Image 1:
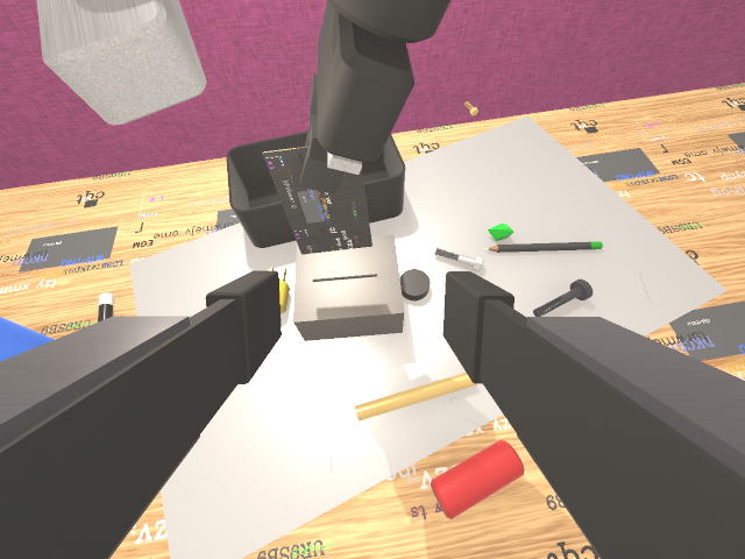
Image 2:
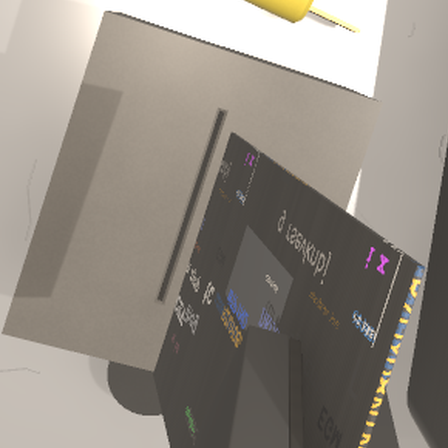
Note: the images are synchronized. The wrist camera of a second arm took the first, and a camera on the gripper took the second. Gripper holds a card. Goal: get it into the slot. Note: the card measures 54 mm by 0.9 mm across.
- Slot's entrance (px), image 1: [344, 278]
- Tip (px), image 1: [337, 250]
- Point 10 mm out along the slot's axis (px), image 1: [343, 272]
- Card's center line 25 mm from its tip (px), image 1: [330, 226]
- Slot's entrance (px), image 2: [190, 207]
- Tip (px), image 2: [193, 253]
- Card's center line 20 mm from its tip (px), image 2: [211, 287]
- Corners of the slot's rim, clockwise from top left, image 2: [218, 113], [223, 115], [163, 299], [157, 298]
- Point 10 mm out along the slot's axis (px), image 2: [191, 217]
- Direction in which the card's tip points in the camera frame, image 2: [-0.29, -0.10, 0.95]
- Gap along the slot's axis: 42.1 mm
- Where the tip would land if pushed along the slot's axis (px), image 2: [191, 202]
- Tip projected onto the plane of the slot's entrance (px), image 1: [343, 278]
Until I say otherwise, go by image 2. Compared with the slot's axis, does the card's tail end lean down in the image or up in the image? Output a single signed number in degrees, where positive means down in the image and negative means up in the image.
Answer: 0.0
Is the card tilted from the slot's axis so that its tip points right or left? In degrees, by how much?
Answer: 8.7 degrees left
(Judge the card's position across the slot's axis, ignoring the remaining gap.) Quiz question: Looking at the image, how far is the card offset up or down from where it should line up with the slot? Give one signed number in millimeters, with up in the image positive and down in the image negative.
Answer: +1.2 mm
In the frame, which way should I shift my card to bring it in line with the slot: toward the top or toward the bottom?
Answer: bottom
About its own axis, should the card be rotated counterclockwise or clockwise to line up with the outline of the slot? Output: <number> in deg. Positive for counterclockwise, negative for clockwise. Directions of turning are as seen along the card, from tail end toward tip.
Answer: 0.0
